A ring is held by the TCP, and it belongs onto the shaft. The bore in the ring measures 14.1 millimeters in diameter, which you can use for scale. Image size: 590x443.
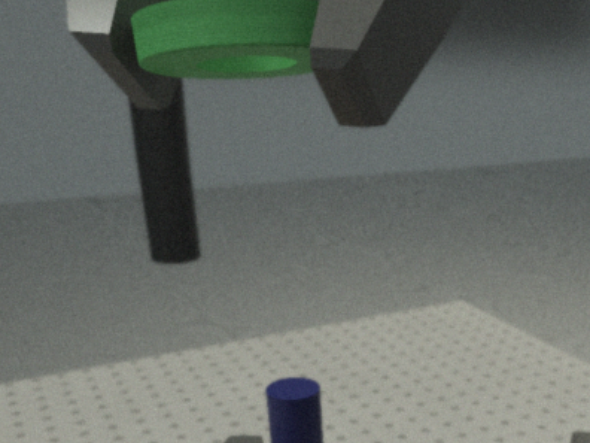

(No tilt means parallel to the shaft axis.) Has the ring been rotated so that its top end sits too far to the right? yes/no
no
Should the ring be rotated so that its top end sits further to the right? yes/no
yes
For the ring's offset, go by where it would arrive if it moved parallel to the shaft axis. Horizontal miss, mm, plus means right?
-2.9 mm
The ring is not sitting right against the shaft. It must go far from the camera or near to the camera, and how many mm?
Far from the camera, by 3.9 mm.
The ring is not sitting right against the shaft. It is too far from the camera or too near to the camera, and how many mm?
Too near to the camera, by 3.9 mm.
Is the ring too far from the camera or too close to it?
Too close to the camera, by 3.9 mm.
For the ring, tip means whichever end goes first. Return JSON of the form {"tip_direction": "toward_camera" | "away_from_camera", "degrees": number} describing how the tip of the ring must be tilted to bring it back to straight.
{"tip_direction": "away_from_camera", "degrees": 10}
